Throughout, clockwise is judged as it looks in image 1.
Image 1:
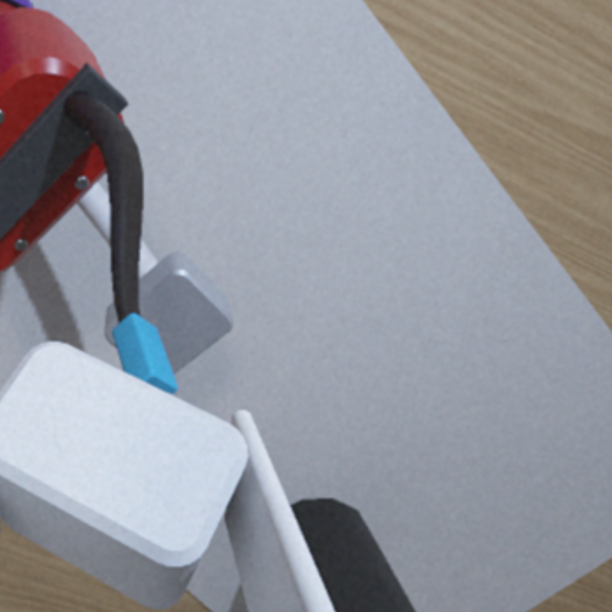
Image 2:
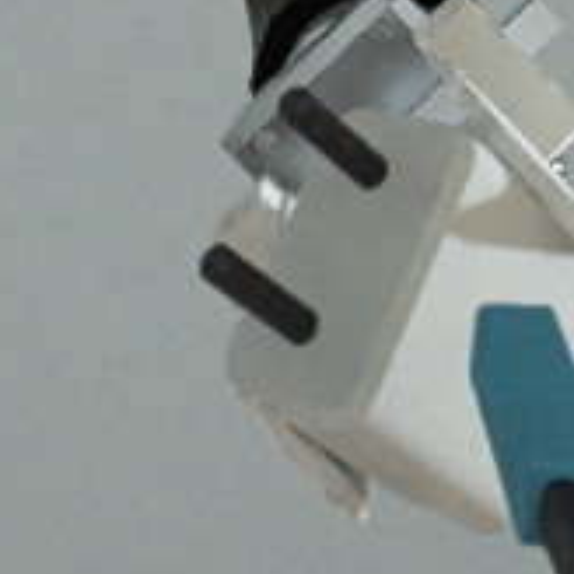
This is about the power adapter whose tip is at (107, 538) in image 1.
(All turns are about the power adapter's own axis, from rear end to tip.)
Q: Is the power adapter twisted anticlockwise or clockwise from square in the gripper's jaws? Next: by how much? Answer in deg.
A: 28.9 degrees clockwise

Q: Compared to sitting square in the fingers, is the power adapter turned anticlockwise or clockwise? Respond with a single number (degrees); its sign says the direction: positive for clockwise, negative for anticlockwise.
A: 28.9
